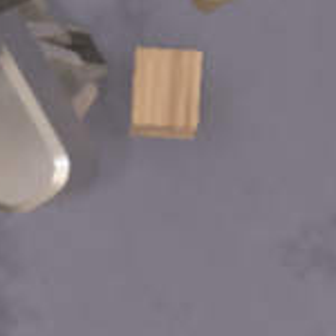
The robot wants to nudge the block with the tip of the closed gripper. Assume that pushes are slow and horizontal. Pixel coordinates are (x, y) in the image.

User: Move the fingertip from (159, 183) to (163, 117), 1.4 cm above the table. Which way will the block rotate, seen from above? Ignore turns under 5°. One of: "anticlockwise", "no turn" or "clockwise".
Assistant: no turn
